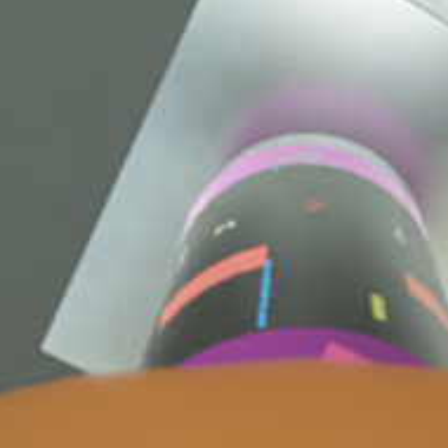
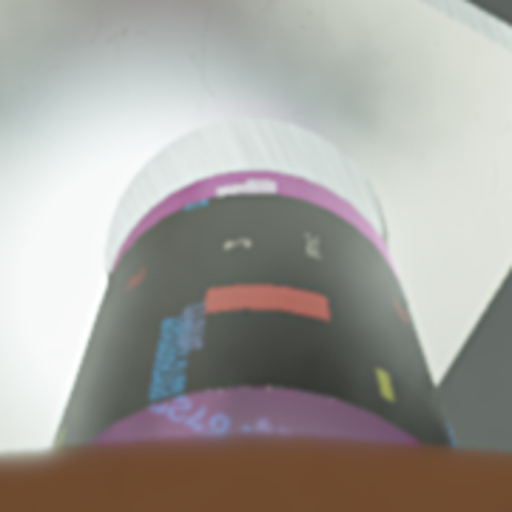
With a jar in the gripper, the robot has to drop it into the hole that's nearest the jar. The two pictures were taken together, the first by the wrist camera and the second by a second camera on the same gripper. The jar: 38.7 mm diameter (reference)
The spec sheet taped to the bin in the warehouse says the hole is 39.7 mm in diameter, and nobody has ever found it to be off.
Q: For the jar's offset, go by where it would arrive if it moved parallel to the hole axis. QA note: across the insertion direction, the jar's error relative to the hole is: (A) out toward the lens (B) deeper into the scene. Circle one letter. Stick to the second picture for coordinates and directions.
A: B
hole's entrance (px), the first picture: (309, 250)
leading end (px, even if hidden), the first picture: (304, 262)
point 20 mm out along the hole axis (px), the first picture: (298, 295)
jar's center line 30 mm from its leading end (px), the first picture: (304, 343)
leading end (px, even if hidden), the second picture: (253, 311)
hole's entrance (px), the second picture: (248, 263)
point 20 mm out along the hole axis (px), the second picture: (260, 313)
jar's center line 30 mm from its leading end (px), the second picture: (253, 409)
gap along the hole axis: 13 mm
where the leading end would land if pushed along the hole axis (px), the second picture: (246, 280)
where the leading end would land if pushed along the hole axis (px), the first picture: (311, 236)
